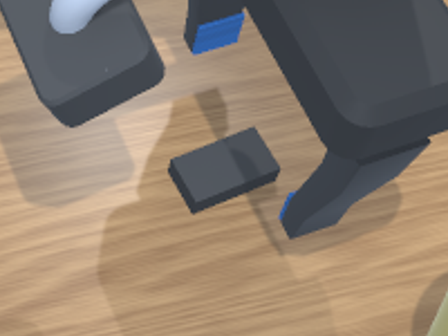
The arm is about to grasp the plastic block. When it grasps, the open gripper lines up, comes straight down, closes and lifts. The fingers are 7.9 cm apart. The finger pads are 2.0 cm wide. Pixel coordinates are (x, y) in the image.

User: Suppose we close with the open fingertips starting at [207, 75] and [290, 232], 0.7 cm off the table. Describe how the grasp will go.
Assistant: It's held firmly, and lifts cleanly.
